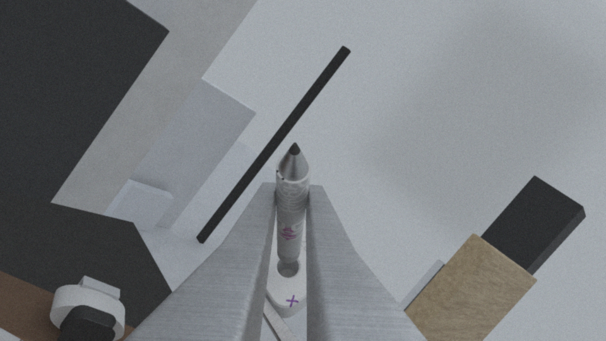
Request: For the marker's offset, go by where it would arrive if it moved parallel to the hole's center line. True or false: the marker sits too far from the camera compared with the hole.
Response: True
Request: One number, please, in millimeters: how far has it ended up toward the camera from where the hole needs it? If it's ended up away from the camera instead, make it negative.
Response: -0.9 mm
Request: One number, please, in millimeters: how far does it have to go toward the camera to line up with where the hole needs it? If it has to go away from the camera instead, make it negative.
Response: +0.9 mm
